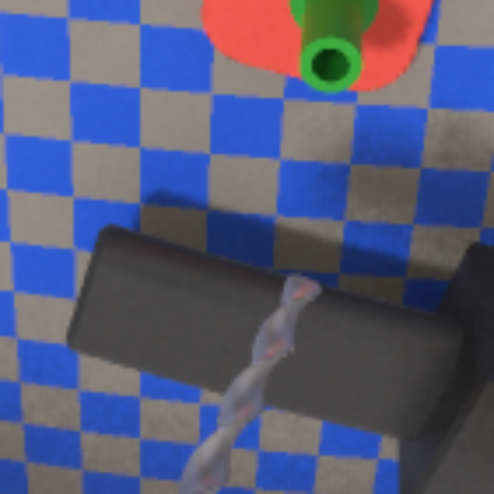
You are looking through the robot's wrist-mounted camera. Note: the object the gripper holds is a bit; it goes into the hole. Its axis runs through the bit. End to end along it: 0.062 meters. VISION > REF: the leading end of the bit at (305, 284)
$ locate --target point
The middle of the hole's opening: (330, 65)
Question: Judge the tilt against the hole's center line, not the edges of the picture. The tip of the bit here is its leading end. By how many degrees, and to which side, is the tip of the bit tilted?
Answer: 13.4° to the right
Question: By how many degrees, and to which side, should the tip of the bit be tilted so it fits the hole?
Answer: 13.4° to the left
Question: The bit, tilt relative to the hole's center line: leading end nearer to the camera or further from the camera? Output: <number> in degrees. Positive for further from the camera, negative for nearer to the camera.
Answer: 1.4
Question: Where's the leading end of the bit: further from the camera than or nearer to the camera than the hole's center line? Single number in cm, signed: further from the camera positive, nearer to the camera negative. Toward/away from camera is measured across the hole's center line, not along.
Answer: 0.96
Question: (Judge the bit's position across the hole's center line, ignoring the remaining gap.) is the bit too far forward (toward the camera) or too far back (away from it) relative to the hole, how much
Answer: too far back, 9.6 mm
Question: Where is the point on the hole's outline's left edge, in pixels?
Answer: (311, 64)
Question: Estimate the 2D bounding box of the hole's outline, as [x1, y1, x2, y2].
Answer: [311, 48, 349, 81]
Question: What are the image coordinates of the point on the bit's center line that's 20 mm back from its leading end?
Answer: (240, 410)
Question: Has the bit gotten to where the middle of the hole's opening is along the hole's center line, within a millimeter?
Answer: no
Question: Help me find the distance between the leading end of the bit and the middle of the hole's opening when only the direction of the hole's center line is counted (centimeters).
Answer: 2.87
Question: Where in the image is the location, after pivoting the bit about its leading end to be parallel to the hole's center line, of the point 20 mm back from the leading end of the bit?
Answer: (292, 422)
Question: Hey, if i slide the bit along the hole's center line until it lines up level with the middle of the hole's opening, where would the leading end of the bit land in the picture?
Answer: (317, 134)
